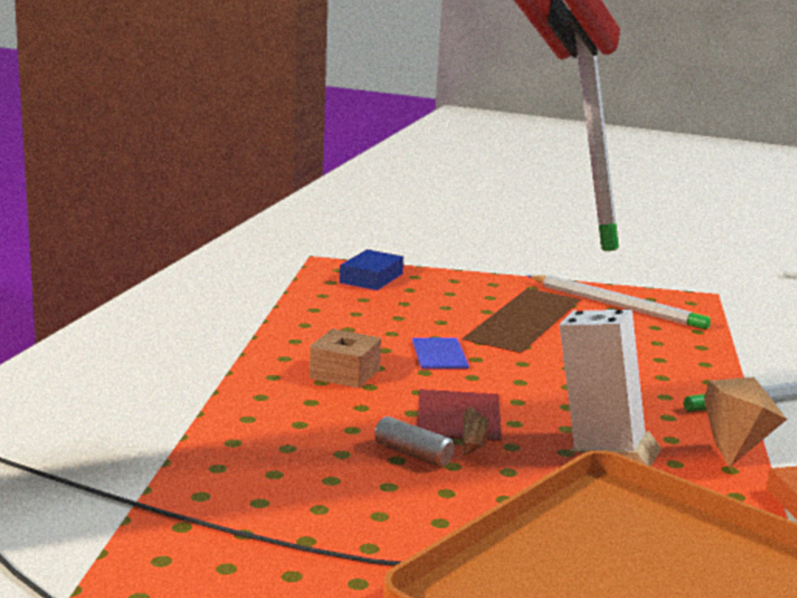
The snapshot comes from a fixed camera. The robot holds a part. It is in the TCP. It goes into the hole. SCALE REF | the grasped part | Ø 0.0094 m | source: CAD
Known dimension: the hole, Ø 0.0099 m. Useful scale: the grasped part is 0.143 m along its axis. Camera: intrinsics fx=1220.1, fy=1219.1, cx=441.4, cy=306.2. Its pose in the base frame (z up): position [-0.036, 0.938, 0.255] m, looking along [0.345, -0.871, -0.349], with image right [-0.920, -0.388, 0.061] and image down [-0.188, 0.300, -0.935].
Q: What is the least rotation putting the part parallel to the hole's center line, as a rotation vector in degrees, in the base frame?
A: [-1, -1, 0]
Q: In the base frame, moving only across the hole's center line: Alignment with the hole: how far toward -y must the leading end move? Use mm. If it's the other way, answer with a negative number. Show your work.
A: Move to the right ≈ -10.8 mm, along [-0.93, -0.30, 0.21]
Move further from the camera ≈ -1.1 mm, along [0.29, -0.95, -0.07]
y: -10.8 × -0.3 + -1.1 × -0.95 = 4.3 mm
Final answer: -4.3
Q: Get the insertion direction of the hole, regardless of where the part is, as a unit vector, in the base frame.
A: [-0.22, 0.00, -0.98]
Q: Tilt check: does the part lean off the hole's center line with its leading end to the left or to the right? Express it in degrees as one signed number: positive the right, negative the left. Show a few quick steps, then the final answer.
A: Leading end at (610, 249)
50 mm back along its center line: (598, 153)
If it were straight, that would be at (599, 153)
The difference has a component of 0.9 px to the left
At about 2.02 px/mm, that's 0.9 / 2.02 = 0.4 mm
Its rear end leans asin(0.4 / 50) = 0° that way
Final answer: 0
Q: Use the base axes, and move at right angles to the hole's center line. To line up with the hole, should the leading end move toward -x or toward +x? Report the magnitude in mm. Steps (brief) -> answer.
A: Move to the right ≈ -10.8 mm, along [-0.93, -0.30, 0.21]
Move further from the camera ≈ -1.1 mm, along [0.29, -0.95, -0.07]
x: -10.8 × -0.93 + -1.1 × 0.29 = 9.7 mm
Final answer: +x, 9.7 mm
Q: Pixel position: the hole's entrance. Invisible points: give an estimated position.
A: (596, 317)
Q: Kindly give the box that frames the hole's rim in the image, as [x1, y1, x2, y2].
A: [587, 314, 606, 320]
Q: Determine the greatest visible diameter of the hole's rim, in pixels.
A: 19 px
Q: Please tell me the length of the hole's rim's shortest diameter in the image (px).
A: 5 px
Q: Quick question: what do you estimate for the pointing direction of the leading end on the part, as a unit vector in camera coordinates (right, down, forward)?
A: [0.15, 0.96, 0.25]
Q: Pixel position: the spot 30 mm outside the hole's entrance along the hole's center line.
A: (590, 261)
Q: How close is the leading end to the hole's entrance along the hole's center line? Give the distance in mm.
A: 34.8 mm
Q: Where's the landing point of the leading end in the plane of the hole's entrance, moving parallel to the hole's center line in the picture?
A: (617, 314)
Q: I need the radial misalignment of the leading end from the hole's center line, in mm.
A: 10.9 mm
